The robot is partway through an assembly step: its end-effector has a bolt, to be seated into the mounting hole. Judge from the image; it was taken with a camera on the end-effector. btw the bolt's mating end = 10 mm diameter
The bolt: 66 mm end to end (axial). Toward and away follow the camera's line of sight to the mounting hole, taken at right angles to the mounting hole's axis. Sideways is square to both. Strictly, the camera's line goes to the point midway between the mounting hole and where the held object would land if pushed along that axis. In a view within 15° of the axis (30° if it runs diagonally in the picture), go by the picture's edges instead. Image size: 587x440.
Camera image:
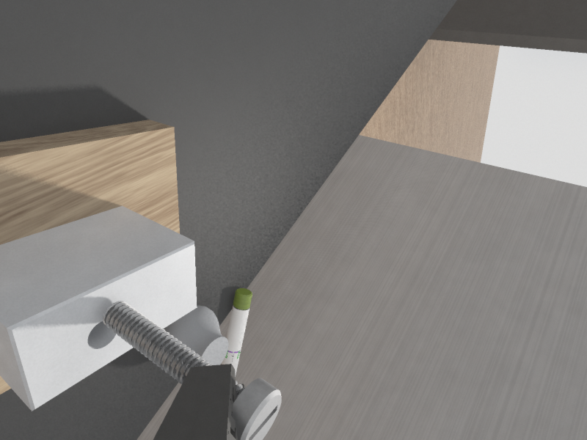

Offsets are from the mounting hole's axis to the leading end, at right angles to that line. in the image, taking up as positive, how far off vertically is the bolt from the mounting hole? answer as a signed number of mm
+7.5 mm
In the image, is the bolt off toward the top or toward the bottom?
Top
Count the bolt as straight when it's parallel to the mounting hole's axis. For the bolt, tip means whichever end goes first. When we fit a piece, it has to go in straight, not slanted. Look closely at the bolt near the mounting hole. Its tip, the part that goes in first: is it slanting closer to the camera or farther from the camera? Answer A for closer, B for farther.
A
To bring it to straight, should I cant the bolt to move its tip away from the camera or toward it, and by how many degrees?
Tip away from the camera, 5°
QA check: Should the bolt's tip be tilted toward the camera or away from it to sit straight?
The tip should be tilted 5° away from the camera.
